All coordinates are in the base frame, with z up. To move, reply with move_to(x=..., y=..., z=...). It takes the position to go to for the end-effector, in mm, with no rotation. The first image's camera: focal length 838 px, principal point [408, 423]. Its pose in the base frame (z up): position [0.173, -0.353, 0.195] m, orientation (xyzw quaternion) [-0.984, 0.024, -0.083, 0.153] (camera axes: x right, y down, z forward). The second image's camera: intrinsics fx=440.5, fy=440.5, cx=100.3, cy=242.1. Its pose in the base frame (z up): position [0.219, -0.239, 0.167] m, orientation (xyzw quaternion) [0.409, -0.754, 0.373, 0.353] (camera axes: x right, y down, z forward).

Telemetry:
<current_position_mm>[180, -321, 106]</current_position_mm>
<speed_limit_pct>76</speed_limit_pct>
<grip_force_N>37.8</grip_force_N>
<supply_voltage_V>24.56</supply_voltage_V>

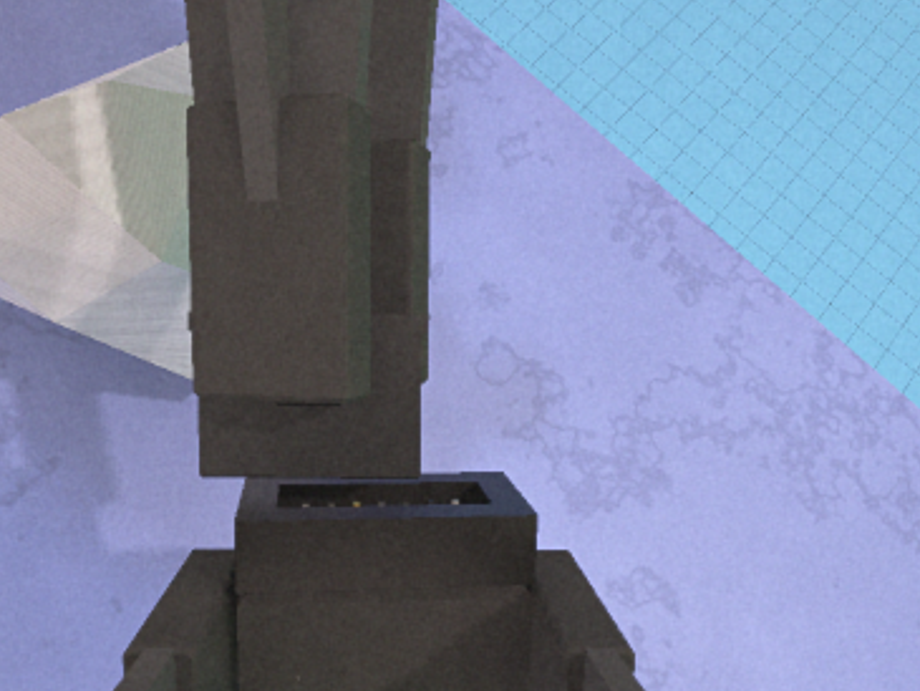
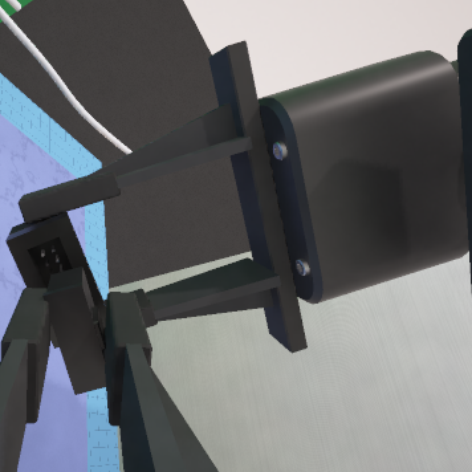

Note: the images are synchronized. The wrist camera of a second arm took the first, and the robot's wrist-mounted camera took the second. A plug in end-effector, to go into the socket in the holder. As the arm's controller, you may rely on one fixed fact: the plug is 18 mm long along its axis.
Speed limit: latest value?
76%
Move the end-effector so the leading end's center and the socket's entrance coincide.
move_to(x=188, y=-323, z=103)
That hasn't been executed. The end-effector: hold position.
move_to(x=180, y=-321, z=106)
